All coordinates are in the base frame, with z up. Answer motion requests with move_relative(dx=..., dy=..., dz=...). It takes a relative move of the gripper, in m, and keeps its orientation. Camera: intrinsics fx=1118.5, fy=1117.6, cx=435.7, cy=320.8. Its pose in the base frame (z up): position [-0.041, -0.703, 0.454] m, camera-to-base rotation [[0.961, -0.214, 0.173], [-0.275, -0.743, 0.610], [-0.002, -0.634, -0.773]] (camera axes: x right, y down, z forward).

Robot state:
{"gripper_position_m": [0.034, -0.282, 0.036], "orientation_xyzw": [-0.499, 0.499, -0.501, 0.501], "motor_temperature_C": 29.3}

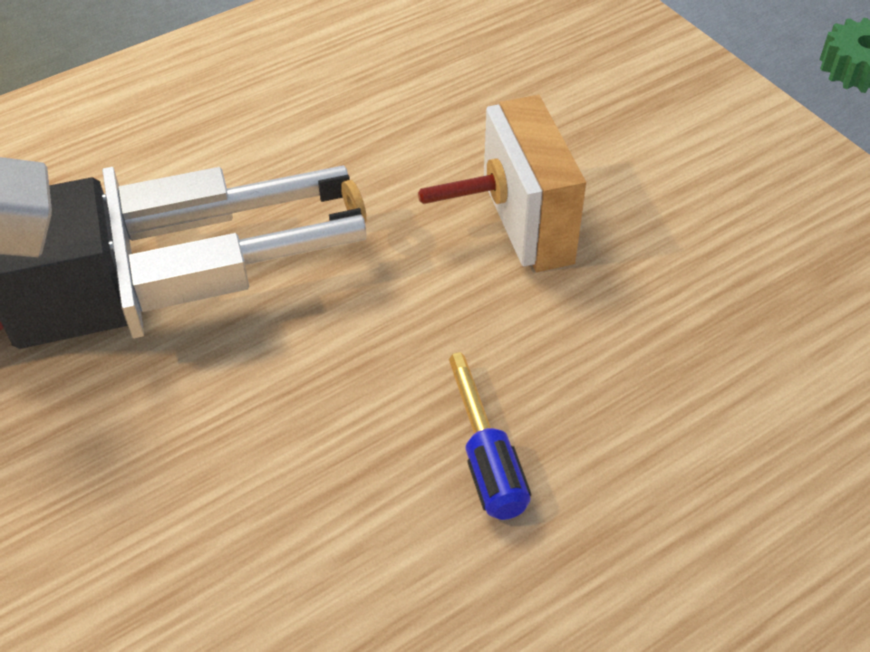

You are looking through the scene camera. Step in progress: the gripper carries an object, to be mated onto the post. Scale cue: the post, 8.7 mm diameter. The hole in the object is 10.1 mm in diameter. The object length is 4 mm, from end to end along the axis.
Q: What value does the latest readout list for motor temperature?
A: 29.3 C
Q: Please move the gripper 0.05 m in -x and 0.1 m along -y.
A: move_relative(dx=-0.050, dy=-0.100, dz=0.000)
